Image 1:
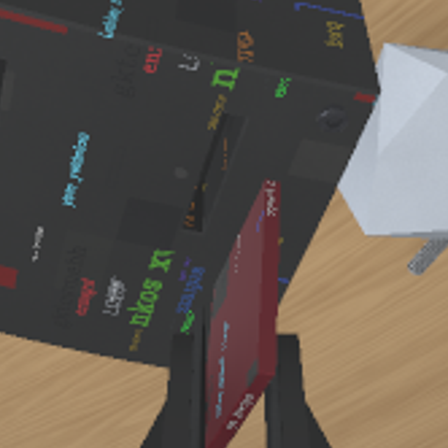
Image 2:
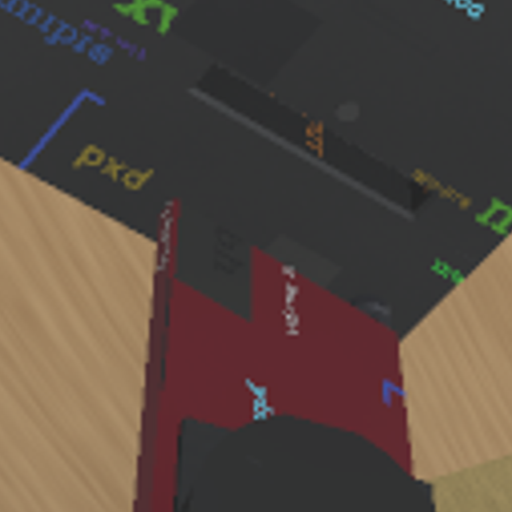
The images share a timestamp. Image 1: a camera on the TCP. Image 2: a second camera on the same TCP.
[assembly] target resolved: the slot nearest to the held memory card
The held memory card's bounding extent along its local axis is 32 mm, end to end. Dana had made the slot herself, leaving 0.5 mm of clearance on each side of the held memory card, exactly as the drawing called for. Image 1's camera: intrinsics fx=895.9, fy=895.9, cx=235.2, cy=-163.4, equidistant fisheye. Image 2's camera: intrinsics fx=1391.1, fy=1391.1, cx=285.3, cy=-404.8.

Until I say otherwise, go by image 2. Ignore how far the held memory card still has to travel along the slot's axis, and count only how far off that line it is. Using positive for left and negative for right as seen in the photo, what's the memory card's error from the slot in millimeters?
+3 mm

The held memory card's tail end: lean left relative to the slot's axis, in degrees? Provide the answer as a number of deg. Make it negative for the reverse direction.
-1

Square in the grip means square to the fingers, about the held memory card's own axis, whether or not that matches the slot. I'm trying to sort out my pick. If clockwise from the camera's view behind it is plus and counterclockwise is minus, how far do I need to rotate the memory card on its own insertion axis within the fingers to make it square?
-17°

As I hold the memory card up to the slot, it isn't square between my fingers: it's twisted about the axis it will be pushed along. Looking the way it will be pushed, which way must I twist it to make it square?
Counterclockwise

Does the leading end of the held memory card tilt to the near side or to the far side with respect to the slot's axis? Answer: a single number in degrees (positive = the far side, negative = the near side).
3

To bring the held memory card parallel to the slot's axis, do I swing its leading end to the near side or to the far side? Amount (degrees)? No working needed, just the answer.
near side, 3°

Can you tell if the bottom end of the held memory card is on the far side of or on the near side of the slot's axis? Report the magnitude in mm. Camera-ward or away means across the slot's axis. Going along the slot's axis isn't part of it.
far side, 4 mm

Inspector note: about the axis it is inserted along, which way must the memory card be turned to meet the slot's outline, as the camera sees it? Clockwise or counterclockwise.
counterclockwise

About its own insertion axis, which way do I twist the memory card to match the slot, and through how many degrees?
Counterclockwise, through 2 degrees.

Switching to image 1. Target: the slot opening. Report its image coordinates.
[212, 178]

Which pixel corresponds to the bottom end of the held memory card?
[245, 236]

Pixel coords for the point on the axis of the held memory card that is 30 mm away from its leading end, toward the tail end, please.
[233, 411]

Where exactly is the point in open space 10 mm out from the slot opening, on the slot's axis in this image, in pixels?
[211, 225]

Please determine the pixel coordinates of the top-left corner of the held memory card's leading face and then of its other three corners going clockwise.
[265, 177], [280, 181], [227, 288], [214, 284]

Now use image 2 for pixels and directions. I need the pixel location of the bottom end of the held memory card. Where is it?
[280, 273]

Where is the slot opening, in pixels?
[315, 144]

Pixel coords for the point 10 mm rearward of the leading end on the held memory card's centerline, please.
[282, 372]

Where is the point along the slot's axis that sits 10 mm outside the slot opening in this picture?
[318, 230]

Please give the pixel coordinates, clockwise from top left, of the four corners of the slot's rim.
[213, 67], [434, 196], [413, 217], [193, 90]

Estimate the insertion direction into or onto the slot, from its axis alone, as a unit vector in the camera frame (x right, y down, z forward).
[0.00, -0.36, 0.93]

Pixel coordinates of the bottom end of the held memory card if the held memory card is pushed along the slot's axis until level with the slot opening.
[281, 178]

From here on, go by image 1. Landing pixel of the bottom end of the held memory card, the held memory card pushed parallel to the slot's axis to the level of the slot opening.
[244, 185]
